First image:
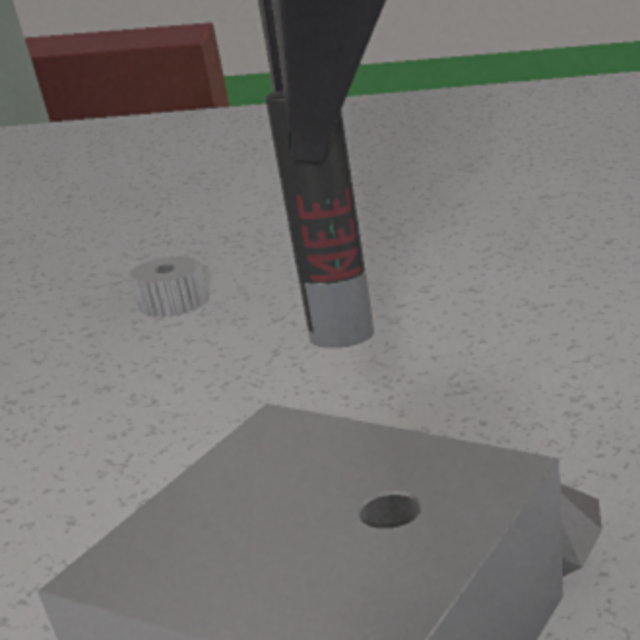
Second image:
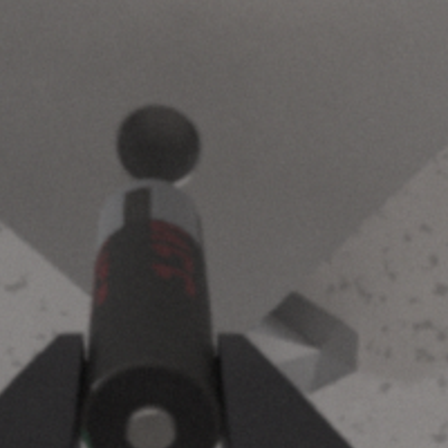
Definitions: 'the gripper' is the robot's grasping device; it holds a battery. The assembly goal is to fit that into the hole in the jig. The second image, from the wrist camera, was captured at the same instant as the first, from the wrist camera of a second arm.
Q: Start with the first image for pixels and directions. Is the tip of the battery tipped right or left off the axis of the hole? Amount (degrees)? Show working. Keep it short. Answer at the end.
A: Tip at (342, 337)
30 mm back along its center line: (319, 197)
If it were straight, that would be at (320, 200)
The difference has a component of 0.9 px left
At about 4.97 px/mm, that's 0.9 / 4.97 = 0.2 mm
Its rear end leans asin(0.2 / 30) = 0° that way
Answer: 0°

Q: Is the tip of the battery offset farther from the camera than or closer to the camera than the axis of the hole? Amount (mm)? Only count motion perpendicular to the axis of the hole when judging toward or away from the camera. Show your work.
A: The first image: tip at (342, 337), hole at (389, 509)
The second image: tip at (150, 226), hole at (157, 147)
Let g be the gap along the axis, d the offset away from the first image's camera, and s the offset to the right in the first image
s ≈ -4.7 mm
In the first image it looks 38.7 mm out along the axis: 0.83 g + 0.56 d + 0.01 s = 38.7
In the second image it looks 1.8 mm across the axis (right is positive): 0.99 d + 0.12 s = 1.8
Solving: g = 45.1 mm, d = 2.4 mm
Answer: 2.4 mm farther

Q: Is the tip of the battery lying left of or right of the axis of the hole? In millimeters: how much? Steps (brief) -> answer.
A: Tip at (342, 337), hole at (389, 509)
Gap along the axis ≈ 45.2 mm
Pushed straight in, it lands at (369, 506)
Its miss has a component of 19.6 px left
Scale that way ≈ 4.12 px/mm
Offset = 19.6 / 4.12 = 4.8 mm
Answer: 4.8 mm left
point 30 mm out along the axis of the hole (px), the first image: (373, 400)
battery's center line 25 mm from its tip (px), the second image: (150, 310)
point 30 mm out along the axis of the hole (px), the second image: (140, 213)
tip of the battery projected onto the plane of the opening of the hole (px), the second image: (174, 124)
